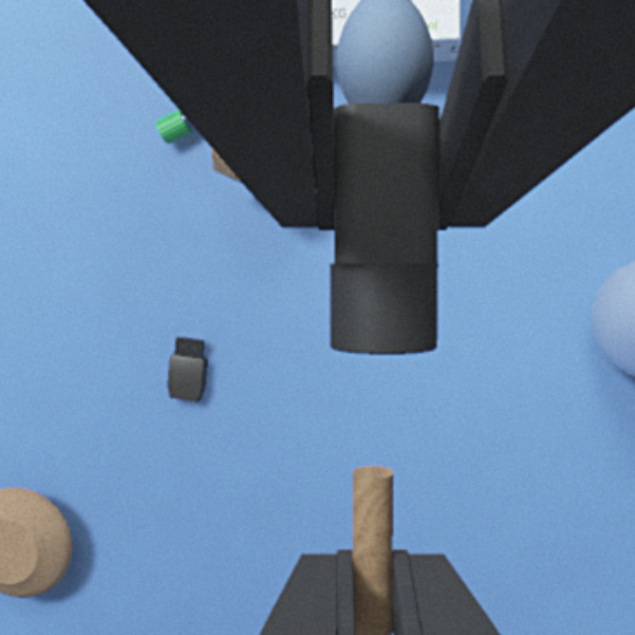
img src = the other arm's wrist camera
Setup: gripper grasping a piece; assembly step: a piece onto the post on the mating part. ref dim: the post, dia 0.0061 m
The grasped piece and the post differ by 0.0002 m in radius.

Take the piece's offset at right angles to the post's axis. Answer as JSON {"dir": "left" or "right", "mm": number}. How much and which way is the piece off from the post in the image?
{"dir": "right", "mm": 1}
